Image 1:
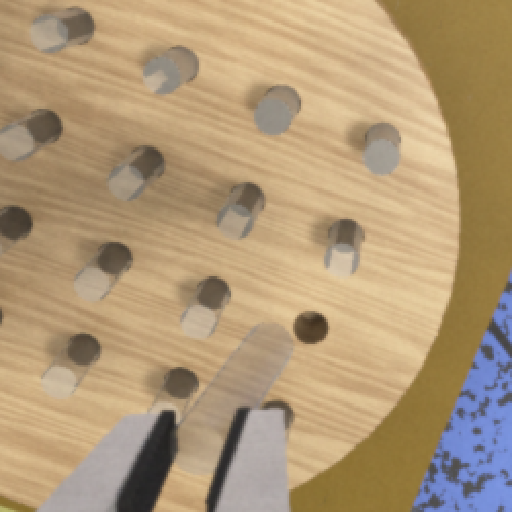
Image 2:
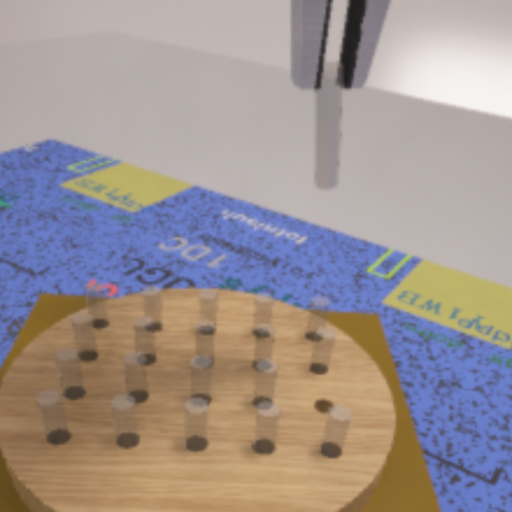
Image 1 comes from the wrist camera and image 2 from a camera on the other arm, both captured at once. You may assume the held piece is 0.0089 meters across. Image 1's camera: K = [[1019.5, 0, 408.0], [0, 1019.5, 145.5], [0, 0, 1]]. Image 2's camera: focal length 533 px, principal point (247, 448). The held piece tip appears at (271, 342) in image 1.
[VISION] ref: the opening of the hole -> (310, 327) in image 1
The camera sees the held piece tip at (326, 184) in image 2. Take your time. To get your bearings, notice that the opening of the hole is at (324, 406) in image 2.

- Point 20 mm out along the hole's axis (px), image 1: (303, 358)
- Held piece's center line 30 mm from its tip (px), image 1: (213, 424)
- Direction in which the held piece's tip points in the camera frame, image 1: [0.17, -0.24, 0.96]
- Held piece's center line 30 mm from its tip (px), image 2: (329, 91)
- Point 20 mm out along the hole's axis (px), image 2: (332, 370)
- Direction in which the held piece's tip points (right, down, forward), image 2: [0.09, 0.63, 0.77]
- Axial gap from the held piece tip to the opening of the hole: 83 mm
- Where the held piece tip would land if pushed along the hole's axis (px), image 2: (296, 365)
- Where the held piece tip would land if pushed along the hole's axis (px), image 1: (310, 217)
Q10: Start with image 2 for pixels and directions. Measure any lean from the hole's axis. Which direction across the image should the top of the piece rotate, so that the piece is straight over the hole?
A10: Right
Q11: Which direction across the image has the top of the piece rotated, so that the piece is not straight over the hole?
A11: Left
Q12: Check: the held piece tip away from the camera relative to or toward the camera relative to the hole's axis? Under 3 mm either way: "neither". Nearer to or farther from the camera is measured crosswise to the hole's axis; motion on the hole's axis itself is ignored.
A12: Away
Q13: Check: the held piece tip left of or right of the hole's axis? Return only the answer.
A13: Left
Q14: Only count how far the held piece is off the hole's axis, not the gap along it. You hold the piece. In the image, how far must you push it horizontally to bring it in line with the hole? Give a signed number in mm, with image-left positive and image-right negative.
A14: -16 mm
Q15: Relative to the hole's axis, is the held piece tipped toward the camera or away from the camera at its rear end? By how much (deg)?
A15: Toward, 7°
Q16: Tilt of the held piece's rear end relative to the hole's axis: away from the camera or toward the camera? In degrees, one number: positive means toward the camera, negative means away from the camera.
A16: 7
